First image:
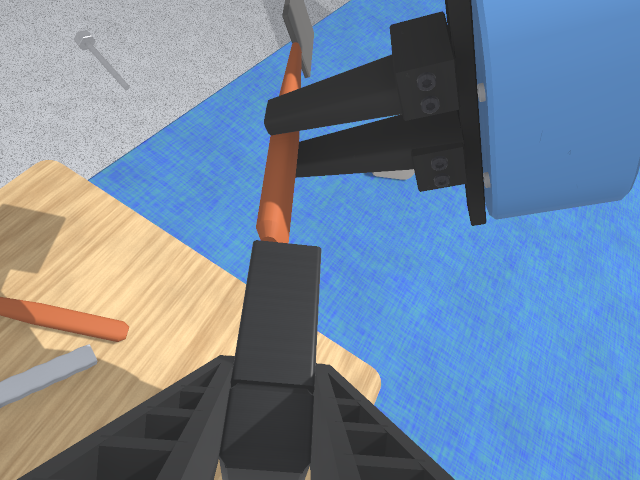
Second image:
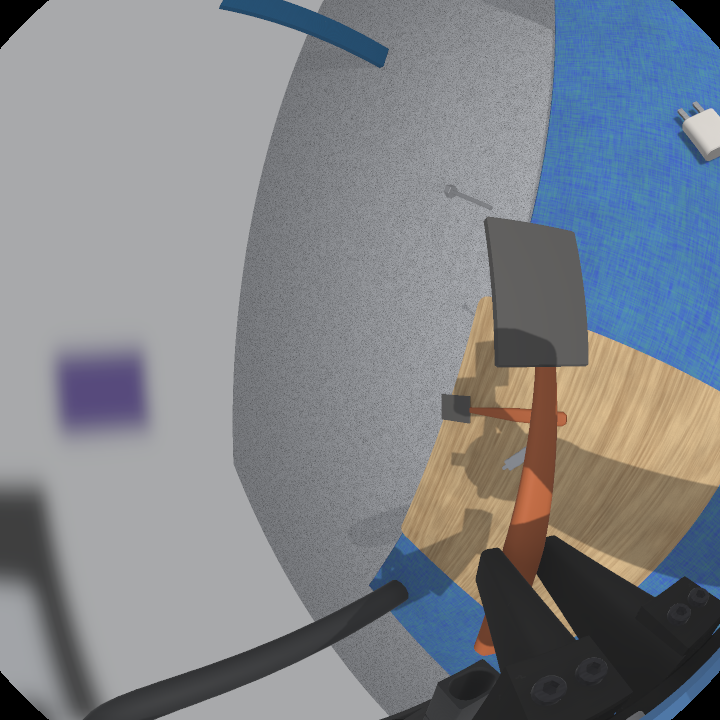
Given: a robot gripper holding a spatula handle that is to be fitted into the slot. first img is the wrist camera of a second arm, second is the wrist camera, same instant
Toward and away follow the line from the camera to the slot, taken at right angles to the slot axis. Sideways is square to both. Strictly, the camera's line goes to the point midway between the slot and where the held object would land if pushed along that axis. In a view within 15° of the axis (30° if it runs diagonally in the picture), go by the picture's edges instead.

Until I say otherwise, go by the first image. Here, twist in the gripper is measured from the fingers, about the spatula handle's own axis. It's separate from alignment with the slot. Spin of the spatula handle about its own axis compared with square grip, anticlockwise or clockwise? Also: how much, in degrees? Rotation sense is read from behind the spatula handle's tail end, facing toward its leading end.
0°
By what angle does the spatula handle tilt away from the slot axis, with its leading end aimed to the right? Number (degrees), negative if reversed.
0
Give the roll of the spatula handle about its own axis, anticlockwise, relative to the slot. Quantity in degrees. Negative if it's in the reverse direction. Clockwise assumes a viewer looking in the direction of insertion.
-23
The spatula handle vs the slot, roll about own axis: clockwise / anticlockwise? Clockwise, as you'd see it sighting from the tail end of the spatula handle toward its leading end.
Clockwise
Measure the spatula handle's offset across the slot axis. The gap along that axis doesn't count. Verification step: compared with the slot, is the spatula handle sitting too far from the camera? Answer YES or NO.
YES
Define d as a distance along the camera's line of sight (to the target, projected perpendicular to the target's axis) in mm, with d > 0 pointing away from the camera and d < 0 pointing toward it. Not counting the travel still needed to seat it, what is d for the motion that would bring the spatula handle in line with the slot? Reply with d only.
-7.9
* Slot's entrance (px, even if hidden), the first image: [284, 270]
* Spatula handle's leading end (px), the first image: [271, 245]
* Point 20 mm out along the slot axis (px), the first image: [290, 214]
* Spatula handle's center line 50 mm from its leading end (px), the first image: [285, 135]
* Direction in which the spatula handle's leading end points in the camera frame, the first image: [-0.04, 0.78, -0.63]
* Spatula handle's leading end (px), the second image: [488, 650]
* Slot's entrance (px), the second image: [472, 683]
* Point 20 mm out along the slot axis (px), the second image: [484, 659]
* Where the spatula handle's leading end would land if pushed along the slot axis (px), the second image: [481, 667]
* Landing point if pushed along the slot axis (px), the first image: [266, 284]
